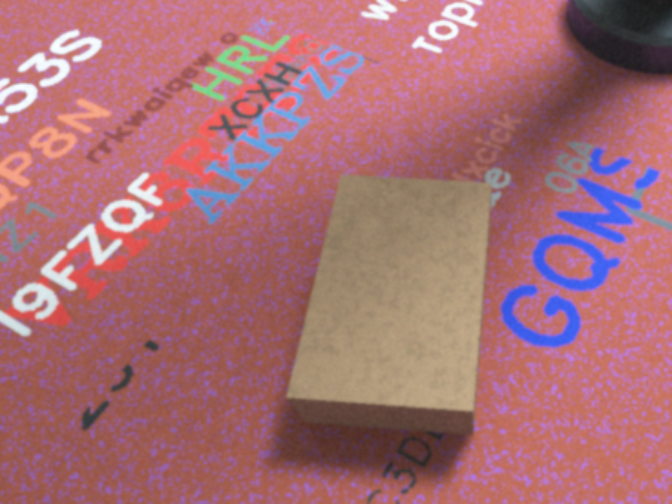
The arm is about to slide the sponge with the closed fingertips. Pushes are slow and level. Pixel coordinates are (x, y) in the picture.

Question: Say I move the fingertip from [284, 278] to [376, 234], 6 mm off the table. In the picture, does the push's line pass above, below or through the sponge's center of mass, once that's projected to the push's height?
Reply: Above it

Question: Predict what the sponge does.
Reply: It slides, and turns clockwise by about 25° (seen from above).
